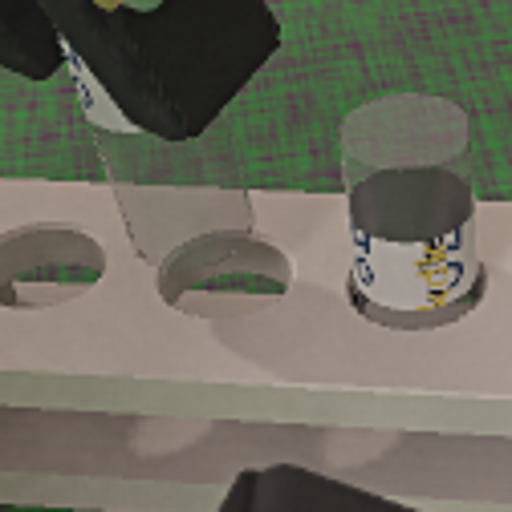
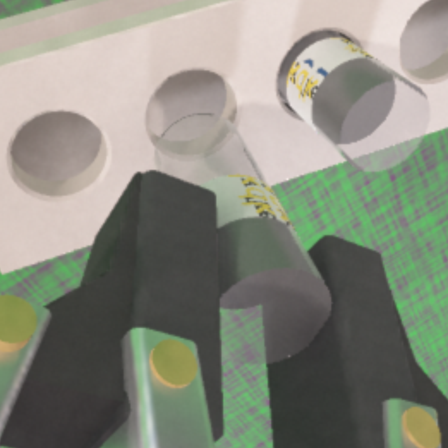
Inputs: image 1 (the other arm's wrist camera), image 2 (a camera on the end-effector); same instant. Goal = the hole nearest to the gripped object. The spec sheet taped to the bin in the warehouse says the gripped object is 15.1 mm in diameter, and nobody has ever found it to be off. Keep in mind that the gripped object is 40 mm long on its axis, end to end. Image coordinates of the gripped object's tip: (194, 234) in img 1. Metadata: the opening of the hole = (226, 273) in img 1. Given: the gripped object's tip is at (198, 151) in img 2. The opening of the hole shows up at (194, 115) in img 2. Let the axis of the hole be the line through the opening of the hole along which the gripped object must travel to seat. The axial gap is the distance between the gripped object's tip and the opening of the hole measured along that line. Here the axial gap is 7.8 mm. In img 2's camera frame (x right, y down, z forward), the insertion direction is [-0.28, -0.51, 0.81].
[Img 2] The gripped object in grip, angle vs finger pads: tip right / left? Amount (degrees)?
left, 5 deg
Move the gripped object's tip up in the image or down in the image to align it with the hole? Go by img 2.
up
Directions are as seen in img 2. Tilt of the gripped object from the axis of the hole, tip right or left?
right
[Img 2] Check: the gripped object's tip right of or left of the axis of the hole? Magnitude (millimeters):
left, 2 mm
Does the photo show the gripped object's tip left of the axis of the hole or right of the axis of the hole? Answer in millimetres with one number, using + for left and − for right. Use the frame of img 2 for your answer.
2
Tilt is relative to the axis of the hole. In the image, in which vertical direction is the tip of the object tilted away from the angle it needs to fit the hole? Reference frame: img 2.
Up
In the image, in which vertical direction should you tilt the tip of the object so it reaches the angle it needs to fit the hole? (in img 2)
Down
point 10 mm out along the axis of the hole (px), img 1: (214, 208)
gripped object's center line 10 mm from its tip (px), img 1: (173, 166)
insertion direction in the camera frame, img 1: [0.03, 0.65, 0.76]
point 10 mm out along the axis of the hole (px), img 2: (212, 140)
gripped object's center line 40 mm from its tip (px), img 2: (270, 318)
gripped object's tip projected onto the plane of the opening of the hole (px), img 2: (185, 132)
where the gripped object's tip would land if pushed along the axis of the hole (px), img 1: (204, 285)
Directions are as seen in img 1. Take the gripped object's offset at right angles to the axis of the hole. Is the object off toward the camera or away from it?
toward
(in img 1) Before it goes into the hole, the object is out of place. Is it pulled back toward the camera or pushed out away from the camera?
Pulled back
